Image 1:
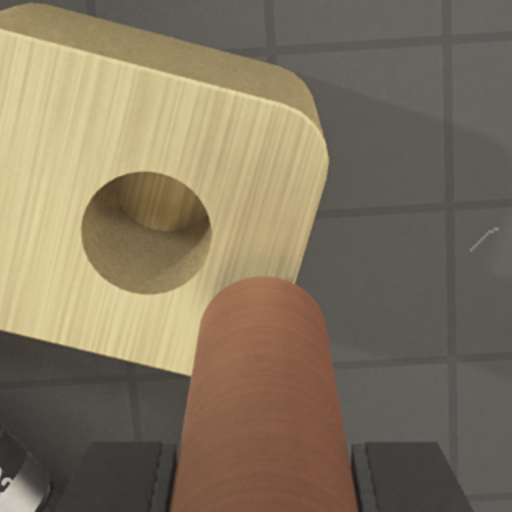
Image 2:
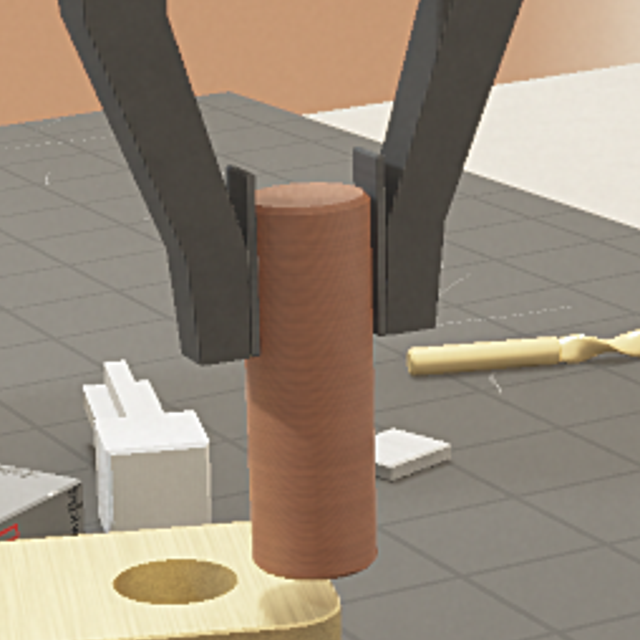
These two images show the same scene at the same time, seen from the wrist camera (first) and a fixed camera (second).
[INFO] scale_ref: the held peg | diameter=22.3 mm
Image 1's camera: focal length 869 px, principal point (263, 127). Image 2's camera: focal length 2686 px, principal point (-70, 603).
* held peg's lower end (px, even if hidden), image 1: (262, 333)
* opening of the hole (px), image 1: (146, 234)
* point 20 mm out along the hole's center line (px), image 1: (129, 279)
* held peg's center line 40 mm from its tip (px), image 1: (263, 468)
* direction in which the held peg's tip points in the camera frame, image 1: [0.00, -0.20, 0.98]
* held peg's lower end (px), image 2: (314, 561)
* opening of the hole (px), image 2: (175, 581)
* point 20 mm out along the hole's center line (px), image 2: (171, 478)
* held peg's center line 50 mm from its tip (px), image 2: (306, 288)
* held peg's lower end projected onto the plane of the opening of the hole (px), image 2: (315, 591)
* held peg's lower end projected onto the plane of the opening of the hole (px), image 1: (262, 319)
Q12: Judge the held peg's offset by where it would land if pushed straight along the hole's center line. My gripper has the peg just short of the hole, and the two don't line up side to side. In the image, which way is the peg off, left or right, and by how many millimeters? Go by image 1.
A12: Right, 22.9 mm
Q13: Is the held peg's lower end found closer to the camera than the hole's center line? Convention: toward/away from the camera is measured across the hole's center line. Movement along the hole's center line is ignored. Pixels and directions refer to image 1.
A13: no
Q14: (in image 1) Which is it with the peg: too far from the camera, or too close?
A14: Too far from the camera, 12.7 mm.
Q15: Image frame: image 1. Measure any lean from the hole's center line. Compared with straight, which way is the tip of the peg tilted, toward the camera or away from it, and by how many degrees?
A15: Away from the camera, 2°
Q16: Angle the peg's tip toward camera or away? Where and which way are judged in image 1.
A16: toward
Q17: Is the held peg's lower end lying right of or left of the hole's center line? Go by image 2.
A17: right
